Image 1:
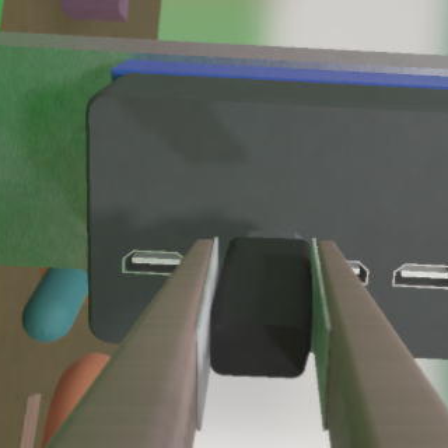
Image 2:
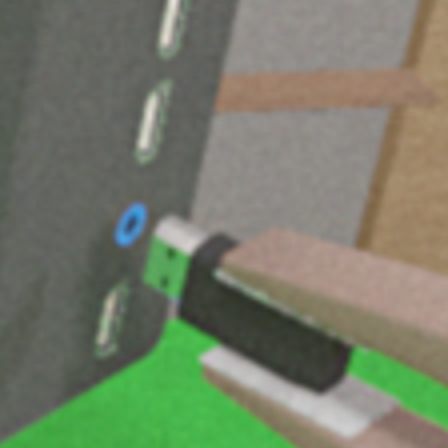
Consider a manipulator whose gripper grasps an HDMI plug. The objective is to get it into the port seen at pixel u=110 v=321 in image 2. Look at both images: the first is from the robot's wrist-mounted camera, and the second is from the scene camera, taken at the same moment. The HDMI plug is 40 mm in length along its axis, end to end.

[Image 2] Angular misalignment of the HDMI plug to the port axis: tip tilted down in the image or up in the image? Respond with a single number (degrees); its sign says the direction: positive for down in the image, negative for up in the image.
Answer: -1

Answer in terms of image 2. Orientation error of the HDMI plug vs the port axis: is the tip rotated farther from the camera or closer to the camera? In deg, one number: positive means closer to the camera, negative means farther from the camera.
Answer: 2

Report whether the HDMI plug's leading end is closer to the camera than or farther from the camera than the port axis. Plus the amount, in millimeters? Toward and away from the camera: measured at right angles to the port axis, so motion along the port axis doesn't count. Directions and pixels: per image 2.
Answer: Closer, 26 mm

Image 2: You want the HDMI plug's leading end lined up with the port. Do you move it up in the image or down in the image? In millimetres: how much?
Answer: Down, 15 mm

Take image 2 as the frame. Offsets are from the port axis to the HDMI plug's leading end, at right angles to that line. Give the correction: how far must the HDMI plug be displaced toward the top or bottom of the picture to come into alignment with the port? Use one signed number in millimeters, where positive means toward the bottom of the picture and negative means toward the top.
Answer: +15 mm
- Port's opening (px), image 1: x=155, y=262
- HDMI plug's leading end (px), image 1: x=272, y=241
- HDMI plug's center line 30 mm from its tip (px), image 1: x=262, y=317
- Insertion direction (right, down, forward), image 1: [0.00, -0.22, 0.98]
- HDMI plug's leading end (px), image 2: x=155, y=252
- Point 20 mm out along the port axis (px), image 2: x=196, y=368
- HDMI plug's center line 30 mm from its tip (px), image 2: x=295, y=329
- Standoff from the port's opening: 14 mm
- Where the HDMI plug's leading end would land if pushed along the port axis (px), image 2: x=94, y=219
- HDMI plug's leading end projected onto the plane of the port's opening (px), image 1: x=273, y=216
